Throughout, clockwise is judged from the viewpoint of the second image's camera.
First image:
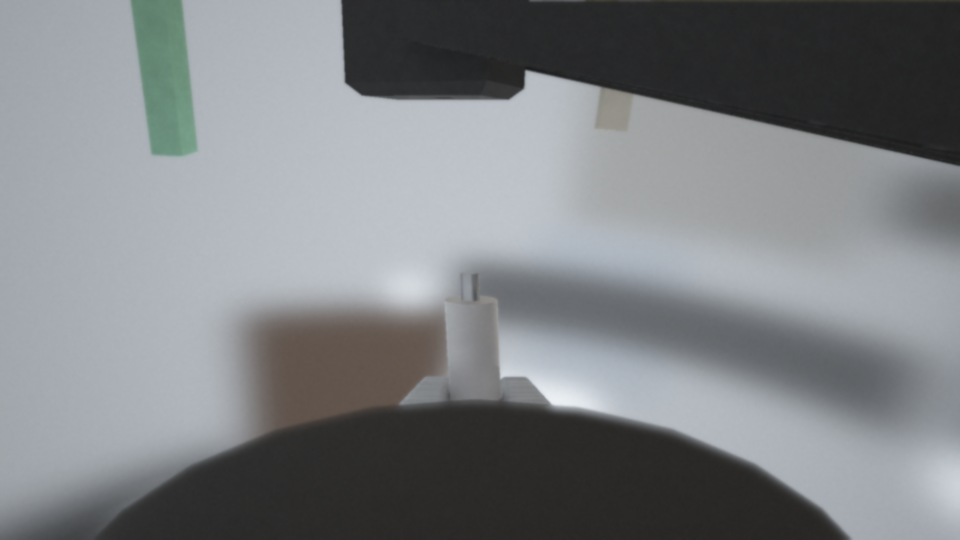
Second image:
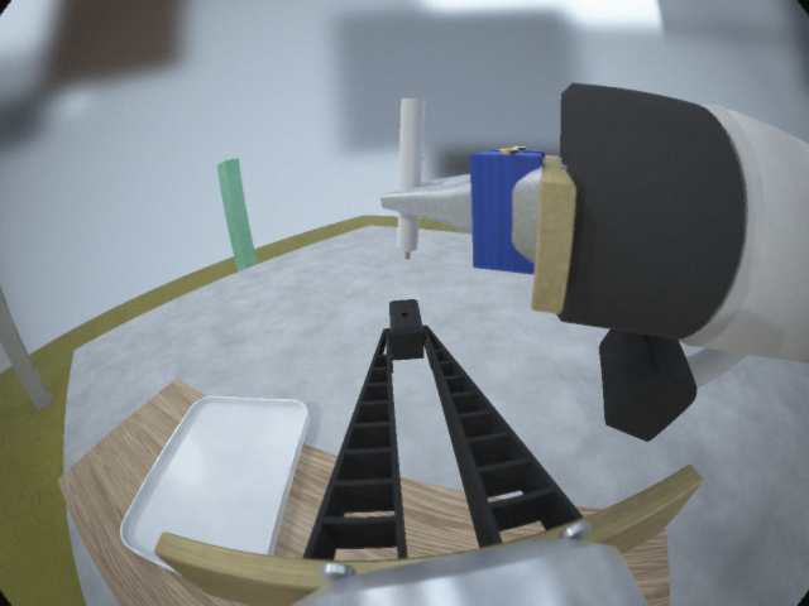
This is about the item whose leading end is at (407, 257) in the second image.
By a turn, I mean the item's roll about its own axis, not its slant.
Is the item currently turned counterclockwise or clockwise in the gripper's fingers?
Counterclockwise

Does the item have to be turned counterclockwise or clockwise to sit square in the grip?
Clockwise
